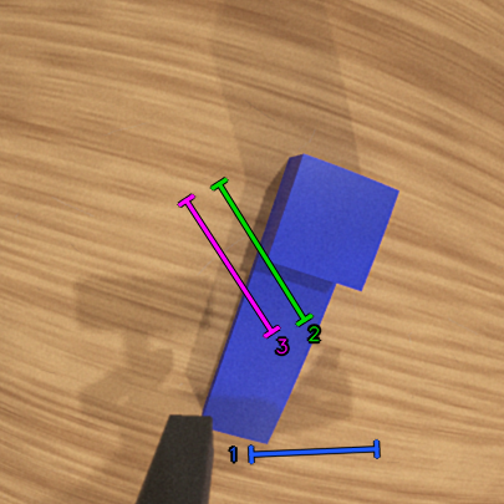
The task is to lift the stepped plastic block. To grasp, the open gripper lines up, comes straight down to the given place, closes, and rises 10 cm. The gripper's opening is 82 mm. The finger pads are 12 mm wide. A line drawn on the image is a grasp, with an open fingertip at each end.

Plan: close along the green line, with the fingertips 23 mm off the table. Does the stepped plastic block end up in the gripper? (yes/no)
no
